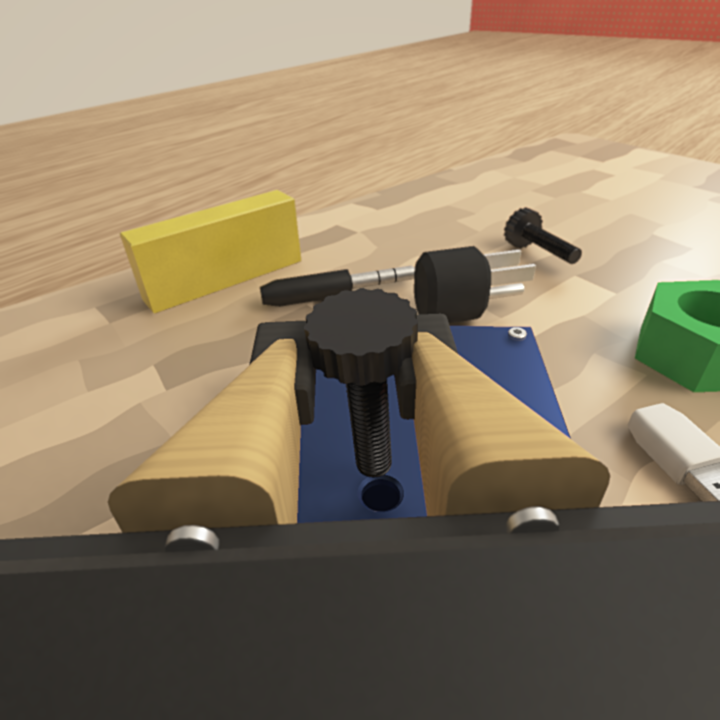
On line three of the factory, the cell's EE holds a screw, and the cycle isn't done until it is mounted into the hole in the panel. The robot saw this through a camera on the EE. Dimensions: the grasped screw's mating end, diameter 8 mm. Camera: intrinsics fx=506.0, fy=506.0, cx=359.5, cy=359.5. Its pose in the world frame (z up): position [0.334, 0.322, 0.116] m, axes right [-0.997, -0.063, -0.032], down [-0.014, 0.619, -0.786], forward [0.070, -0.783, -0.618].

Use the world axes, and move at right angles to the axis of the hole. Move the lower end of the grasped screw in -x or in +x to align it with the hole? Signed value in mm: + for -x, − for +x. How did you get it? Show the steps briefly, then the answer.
Move right ≈ 1.3 mm, along [-1.00, -0.05, 0.00]
Move away from the camera ≈ -3.8 mm, along [0.05, -1.00, 0.00]
x: 1.3 × -1.0 + -3.8 × 0.05 = -1.5 mm
Answer: 1.5
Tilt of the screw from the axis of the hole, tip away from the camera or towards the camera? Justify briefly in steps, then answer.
If it were straight, the screw would be seen about 40° from end-on
It's seen about 38° from end-on
Its top leans 40 - 38 = 2° towards the camera, so its tip points away from the camera
Answer: Away
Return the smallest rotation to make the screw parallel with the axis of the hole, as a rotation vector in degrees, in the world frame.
[2, -2, 0]
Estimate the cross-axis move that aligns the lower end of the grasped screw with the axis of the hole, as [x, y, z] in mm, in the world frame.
[-1.5, 3.7, 0.0]
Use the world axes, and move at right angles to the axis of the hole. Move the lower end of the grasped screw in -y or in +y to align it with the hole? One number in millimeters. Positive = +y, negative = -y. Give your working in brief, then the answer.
Move right ≈ 1.3 mm, along [-1.00, -0.05, 0.00]
Move away from the camera ≈ -3.8 mm, along [0.05, -1.00, 0.00]
y: 1.3 × -0.05 + -3.8 × -1.0 = 3.7 mm
Answer: 3.7
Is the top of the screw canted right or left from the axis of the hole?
Left
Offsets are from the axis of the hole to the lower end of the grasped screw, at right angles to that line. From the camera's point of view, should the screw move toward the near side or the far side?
Toward the near side.
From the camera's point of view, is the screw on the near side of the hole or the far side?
The far side.
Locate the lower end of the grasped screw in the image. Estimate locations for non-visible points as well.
[374, 463]
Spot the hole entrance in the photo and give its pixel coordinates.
[380, 492]
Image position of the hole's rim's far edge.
[380, 476]
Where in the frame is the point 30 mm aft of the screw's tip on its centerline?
[364, 358]
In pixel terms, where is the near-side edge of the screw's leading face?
[374, 478]
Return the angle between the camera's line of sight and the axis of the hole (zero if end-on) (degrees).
37°
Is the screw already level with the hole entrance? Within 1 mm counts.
No
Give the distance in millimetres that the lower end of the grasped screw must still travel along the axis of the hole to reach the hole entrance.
5.0 mm
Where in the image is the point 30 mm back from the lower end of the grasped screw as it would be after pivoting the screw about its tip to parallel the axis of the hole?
[371, 354]
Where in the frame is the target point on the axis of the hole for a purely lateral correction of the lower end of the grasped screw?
[380, 477]
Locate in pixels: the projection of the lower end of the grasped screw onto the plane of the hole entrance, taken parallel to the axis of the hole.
[374, 478]
